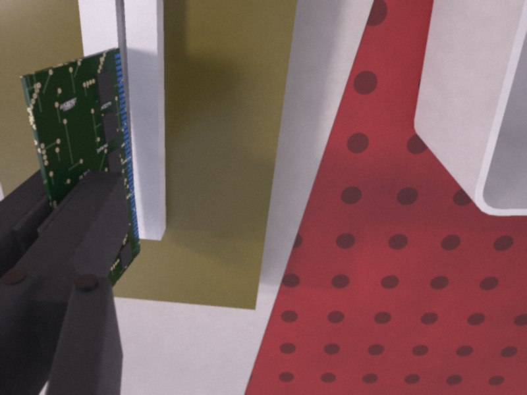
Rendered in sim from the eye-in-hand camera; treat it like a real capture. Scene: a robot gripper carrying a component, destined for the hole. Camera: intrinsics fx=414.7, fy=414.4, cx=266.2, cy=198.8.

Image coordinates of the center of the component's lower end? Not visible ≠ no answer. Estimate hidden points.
(129, 161)
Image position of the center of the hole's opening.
(126, 123)
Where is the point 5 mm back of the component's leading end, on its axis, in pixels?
(123, 166)
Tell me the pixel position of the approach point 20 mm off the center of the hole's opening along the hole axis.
(109, 143)
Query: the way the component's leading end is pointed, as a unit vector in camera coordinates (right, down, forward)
[0.18, -0.47, 0.87]
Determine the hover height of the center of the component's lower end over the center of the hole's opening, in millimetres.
2.9
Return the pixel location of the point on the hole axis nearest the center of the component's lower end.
(124, 126)
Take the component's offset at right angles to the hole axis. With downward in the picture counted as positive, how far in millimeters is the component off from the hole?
+15.0 mm
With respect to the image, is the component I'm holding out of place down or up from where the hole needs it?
down
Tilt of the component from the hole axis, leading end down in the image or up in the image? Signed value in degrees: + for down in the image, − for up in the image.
+1.5
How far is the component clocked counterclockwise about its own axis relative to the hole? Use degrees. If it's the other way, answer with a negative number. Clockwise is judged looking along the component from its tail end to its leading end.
+2.8
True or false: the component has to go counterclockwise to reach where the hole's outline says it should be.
False.
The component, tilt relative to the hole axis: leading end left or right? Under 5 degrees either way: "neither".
right
